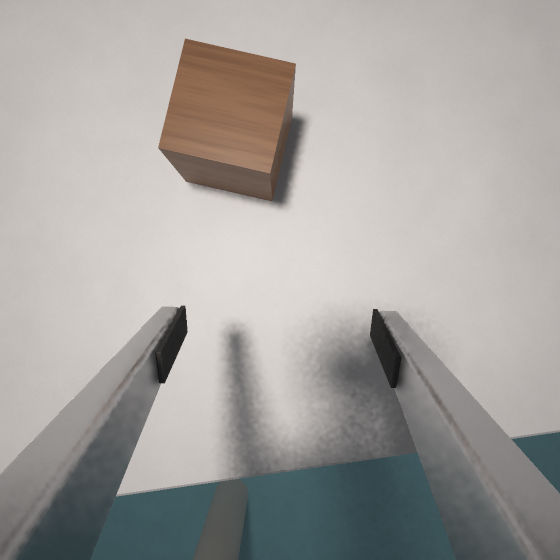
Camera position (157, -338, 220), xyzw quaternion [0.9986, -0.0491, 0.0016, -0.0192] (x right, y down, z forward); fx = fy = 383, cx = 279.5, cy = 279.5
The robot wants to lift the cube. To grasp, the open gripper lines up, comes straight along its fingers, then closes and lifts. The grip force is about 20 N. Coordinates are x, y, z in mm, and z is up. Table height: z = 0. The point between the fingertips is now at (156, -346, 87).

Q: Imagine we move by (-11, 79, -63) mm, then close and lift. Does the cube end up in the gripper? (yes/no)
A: no

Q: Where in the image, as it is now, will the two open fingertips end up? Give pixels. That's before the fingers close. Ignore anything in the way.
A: (181, 162) and (304, 164)

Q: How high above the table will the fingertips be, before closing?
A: 23 mm
